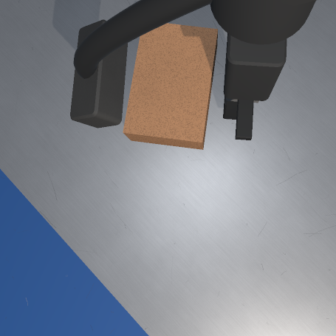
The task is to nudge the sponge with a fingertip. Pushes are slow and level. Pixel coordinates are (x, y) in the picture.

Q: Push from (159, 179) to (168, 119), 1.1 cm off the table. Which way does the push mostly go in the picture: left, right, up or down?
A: up

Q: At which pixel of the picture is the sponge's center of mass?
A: (173, 86)

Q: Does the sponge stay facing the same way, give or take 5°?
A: Yes.
